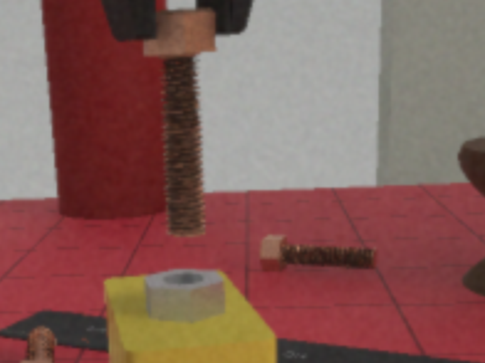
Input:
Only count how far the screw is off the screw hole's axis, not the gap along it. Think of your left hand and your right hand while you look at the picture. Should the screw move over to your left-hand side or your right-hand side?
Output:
It should move over to the left-hand side.

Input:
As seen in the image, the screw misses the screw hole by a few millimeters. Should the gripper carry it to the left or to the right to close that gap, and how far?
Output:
To the left, 1 mm

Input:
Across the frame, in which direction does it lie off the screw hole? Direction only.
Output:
right
